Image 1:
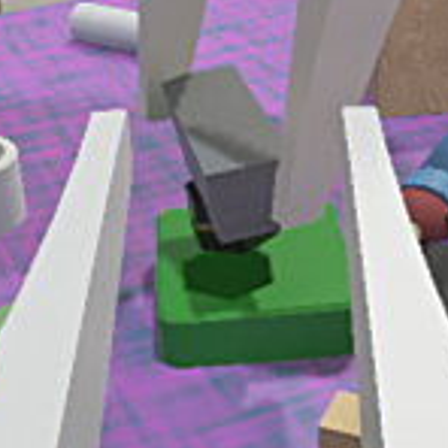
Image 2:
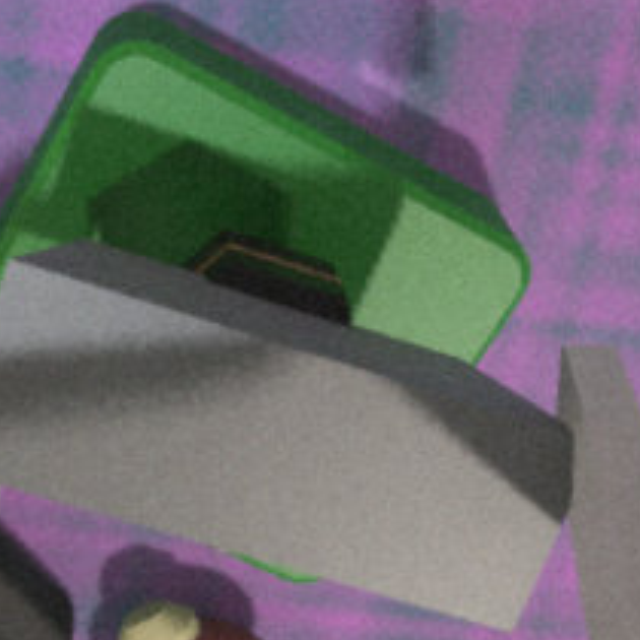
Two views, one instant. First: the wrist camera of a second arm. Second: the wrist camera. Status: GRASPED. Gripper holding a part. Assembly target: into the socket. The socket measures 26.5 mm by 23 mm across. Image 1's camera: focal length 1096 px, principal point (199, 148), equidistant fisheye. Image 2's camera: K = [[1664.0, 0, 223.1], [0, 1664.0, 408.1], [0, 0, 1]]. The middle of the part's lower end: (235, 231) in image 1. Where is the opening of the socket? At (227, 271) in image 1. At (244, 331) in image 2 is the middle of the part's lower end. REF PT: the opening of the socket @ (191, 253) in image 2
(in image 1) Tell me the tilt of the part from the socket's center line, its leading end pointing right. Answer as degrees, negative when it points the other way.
4
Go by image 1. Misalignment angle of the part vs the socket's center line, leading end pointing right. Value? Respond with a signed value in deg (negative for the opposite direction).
4
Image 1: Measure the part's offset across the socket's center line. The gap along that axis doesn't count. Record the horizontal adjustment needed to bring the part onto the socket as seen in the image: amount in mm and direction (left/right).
2.7 mm left
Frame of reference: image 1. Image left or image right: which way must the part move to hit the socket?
Image left
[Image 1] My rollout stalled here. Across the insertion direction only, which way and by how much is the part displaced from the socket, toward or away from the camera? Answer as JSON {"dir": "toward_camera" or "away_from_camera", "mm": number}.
{"dir": "away_from_camera", "mm": 8.3}
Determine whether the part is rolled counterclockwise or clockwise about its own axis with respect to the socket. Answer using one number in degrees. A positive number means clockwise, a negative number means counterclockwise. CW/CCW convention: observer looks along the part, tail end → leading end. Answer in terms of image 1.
-10
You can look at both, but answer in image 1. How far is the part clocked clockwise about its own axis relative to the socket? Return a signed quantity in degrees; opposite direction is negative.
-10
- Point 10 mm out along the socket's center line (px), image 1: (225, 239)
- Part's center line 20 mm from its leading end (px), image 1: (227, 166)
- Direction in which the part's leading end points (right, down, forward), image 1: [0.12, 0.88, 0.47]
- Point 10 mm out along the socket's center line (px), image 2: (194, 285)
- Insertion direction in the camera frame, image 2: [-0.06, -0.43, 0.90]
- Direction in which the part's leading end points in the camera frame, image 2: [-0.07, -0.37, 0.92]
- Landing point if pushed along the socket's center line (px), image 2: (240, 306)
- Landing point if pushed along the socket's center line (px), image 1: (236, 254)
